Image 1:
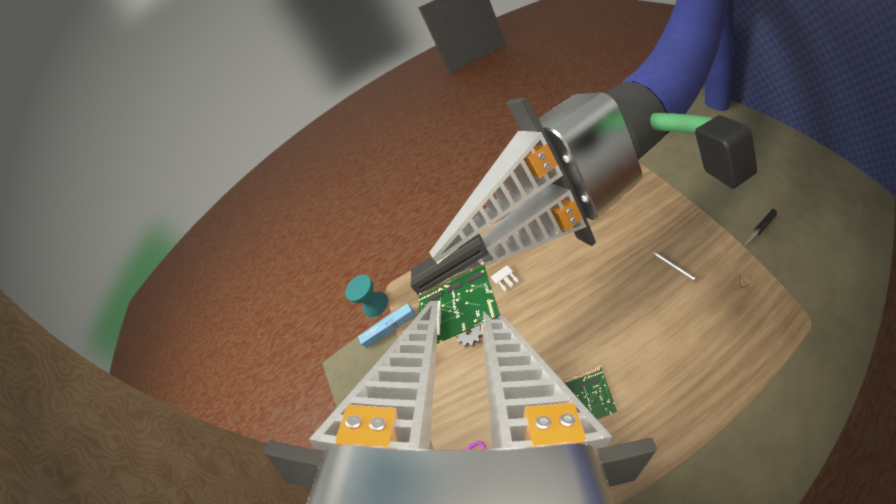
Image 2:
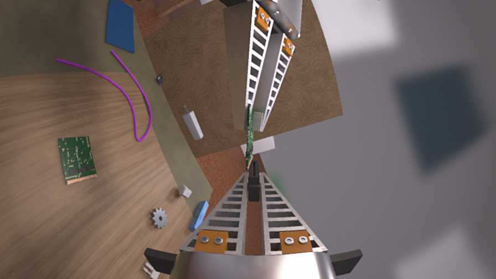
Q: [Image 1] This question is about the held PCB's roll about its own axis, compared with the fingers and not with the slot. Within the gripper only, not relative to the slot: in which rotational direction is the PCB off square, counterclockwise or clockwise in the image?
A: Counterclockwise
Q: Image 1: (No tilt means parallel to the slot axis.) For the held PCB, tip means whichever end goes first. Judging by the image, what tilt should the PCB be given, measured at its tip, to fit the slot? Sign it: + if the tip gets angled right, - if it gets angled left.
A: -2°
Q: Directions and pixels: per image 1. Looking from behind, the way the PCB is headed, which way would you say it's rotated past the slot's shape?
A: Clockwise.
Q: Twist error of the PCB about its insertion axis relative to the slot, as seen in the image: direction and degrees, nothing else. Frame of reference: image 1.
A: clockwise 5°
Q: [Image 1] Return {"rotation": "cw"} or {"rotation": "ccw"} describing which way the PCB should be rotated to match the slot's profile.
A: {"rotation": "ccw"}
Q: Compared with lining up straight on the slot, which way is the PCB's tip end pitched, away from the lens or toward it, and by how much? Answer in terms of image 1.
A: Away from the lens, 2°
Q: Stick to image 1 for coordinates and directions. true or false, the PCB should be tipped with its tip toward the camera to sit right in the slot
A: true
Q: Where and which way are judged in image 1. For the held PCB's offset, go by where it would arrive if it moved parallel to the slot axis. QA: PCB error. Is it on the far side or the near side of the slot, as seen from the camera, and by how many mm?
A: Far side, 4.7 mm
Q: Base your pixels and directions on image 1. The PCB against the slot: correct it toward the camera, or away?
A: toward the camera
